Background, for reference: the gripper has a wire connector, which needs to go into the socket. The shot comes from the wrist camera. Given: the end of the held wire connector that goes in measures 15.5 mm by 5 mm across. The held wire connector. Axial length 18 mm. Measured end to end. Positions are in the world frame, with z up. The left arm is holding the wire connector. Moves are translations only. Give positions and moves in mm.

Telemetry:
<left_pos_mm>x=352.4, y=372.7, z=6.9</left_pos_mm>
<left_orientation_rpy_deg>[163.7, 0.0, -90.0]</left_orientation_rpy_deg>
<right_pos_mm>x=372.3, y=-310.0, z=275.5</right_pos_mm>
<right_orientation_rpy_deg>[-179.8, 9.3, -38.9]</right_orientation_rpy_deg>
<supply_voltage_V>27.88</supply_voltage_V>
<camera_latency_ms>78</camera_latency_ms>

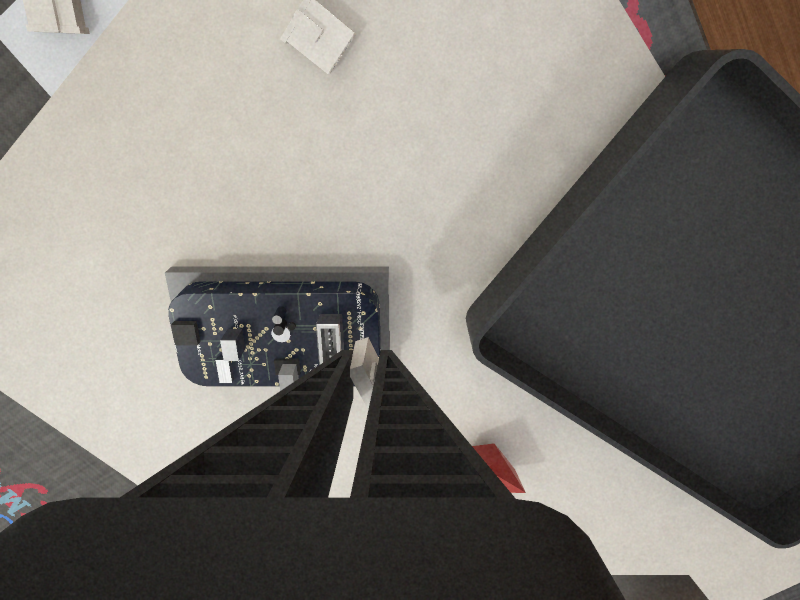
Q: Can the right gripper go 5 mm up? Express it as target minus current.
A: x=0.0, y=0.0, z=5.0
